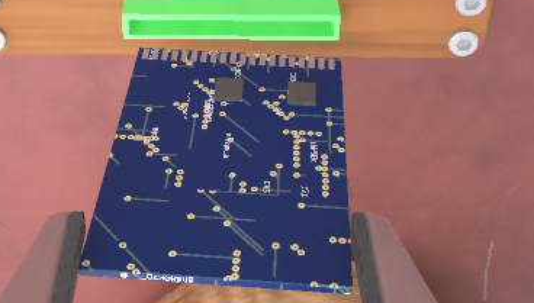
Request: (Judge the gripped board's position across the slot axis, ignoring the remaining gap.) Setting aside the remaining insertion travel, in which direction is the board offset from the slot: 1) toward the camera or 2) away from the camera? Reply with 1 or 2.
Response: 2

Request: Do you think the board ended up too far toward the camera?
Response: No

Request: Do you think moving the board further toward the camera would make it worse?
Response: No

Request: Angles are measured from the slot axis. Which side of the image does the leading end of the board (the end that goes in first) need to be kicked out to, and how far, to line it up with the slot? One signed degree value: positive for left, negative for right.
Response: 5°

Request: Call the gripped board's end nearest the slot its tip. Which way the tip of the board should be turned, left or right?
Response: It should be turned to the left.

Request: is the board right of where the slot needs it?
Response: yes
